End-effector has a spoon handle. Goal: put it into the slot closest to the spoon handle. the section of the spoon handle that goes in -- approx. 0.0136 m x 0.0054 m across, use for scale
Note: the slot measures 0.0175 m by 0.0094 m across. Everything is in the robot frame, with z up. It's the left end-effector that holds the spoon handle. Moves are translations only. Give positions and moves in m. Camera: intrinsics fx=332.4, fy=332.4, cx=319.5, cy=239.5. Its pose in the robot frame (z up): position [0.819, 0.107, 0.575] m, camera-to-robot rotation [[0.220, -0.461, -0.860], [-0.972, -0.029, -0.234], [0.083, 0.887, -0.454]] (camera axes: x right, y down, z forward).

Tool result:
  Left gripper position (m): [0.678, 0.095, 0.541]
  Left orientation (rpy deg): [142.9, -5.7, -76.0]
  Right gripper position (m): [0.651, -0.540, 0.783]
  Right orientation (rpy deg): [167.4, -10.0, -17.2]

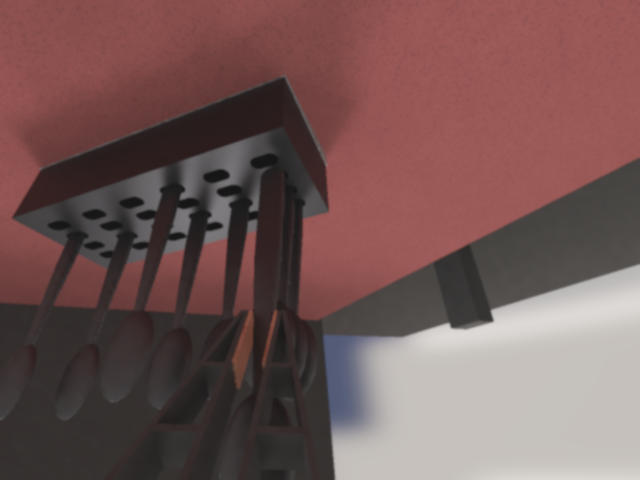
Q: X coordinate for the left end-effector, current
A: 0.678
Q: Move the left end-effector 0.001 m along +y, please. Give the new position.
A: [0.678, 0.096, 0.541]
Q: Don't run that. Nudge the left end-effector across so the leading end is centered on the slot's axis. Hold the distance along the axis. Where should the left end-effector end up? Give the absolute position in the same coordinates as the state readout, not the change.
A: [0.675, 0.100, 0.541]
